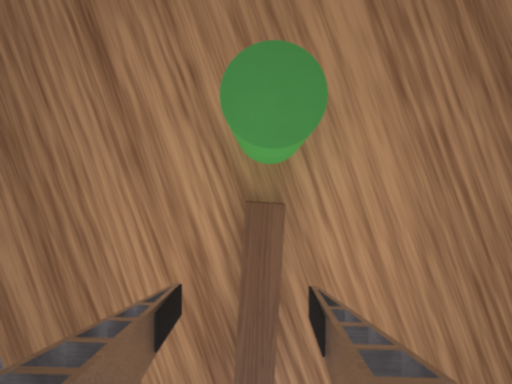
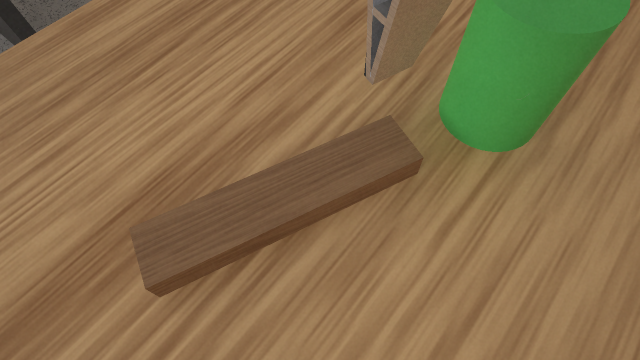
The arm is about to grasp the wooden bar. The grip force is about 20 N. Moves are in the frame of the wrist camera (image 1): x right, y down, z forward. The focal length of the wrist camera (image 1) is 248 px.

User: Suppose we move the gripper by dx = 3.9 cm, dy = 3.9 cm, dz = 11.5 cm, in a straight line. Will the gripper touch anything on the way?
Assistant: Yes.

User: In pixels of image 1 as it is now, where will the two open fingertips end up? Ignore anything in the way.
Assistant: [253, 288] and [322, 289]

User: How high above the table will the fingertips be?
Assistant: 0.5 cm

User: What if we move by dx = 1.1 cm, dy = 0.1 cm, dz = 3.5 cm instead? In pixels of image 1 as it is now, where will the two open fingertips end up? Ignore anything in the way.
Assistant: [212, 278] and [312, 280]

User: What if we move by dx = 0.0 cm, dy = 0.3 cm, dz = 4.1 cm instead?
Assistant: [199, 279] and [296, 281]
